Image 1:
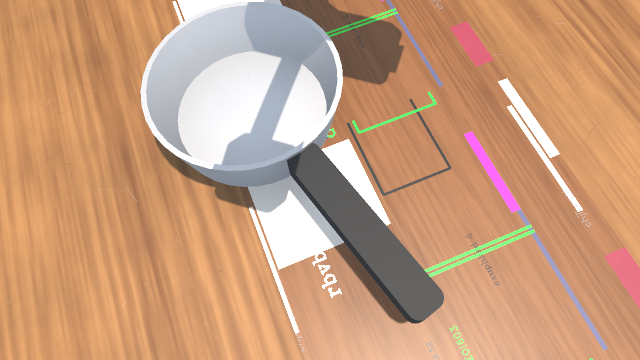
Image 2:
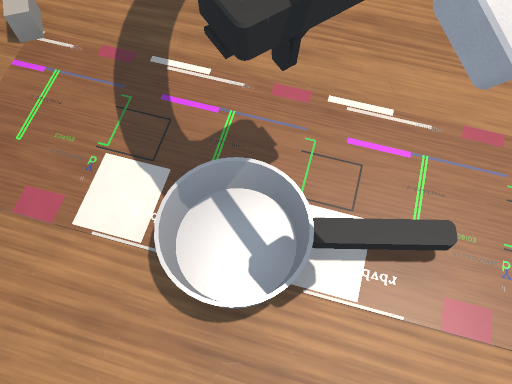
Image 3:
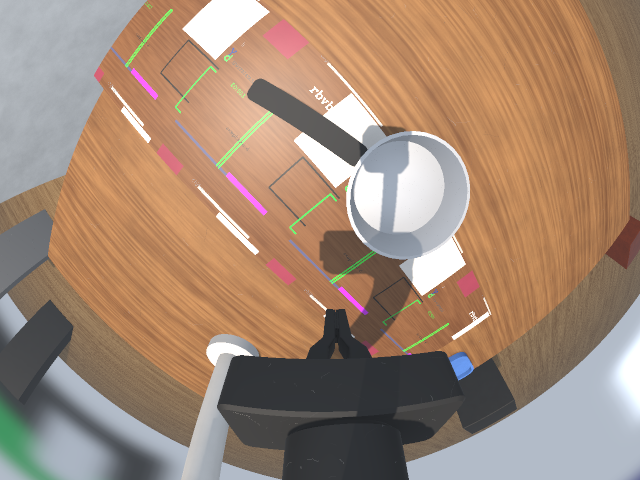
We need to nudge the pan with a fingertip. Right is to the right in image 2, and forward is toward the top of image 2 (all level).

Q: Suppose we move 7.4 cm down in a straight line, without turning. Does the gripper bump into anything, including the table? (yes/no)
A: no
